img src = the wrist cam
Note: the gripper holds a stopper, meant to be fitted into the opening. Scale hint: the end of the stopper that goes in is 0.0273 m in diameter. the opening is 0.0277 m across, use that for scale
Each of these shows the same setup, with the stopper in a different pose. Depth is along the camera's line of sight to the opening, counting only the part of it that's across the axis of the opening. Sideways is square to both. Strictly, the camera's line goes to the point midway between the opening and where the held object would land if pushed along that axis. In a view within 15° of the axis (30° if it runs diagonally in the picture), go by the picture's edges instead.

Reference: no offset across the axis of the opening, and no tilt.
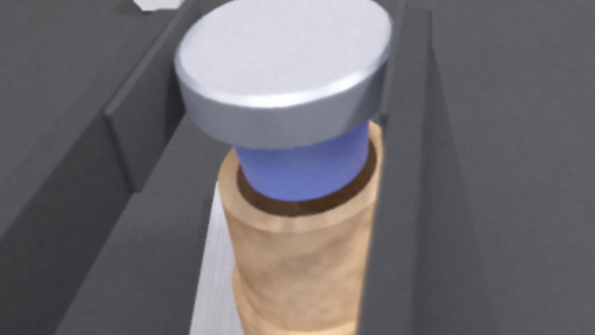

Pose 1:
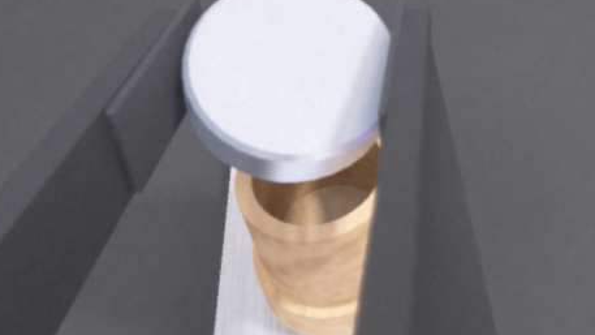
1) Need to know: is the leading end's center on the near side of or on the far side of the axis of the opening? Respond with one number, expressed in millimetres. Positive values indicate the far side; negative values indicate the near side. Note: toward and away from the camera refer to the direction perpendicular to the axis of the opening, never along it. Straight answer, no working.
+6.6

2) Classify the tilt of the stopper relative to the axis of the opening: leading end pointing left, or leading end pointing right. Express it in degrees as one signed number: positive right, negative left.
-10.7

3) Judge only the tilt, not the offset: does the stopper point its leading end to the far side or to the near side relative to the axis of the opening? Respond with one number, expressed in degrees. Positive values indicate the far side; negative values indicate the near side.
+17.1

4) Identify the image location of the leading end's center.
[286, 128]

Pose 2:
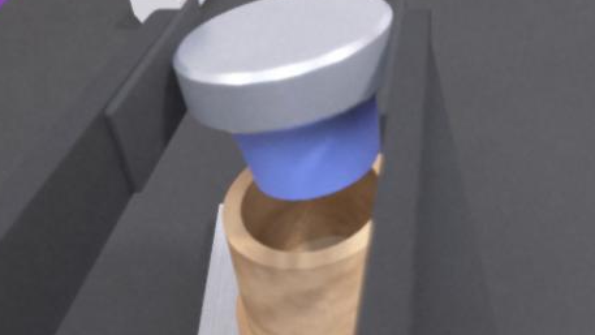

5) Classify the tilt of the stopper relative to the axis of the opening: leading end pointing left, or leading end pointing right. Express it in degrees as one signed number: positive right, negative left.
+4.9

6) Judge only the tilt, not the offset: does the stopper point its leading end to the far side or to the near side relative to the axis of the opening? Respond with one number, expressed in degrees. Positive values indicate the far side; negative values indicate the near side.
-9.8

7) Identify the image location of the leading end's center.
[318, 159]

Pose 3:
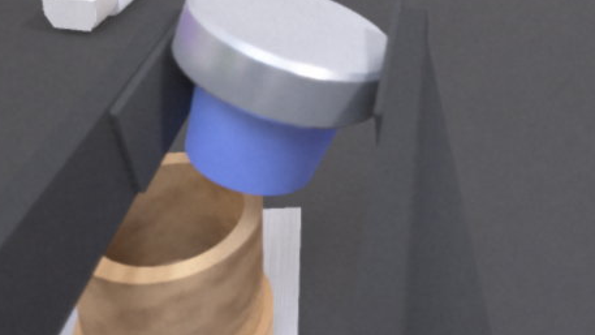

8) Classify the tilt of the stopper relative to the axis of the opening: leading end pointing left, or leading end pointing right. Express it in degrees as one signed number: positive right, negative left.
-18.2

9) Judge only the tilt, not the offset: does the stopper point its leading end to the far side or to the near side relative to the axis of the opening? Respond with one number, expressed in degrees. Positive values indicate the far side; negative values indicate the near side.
-3.7

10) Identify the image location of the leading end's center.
[251, 154]

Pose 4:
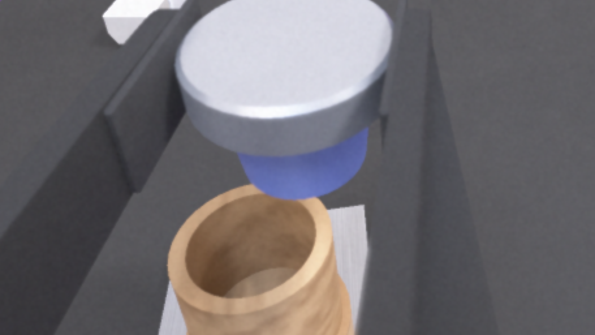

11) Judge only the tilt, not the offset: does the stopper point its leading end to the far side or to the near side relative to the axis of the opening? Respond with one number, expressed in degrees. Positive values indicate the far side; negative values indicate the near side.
+2.0

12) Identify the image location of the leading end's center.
[306, 152]

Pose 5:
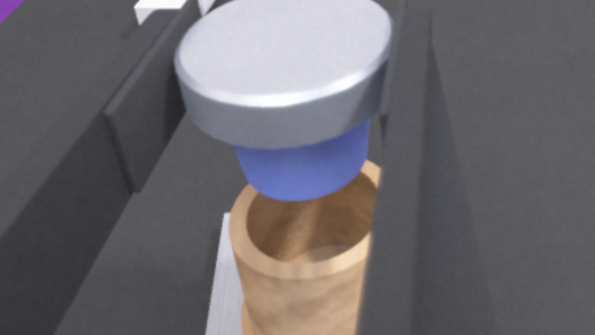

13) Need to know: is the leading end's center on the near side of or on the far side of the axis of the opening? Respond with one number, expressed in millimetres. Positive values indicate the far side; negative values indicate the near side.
0.0

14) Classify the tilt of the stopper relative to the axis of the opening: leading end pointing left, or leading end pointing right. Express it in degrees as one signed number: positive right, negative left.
0.0

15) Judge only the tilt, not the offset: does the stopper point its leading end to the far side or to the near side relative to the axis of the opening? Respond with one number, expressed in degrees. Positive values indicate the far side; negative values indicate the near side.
-0.1

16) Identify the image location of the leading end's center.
[306, 155]
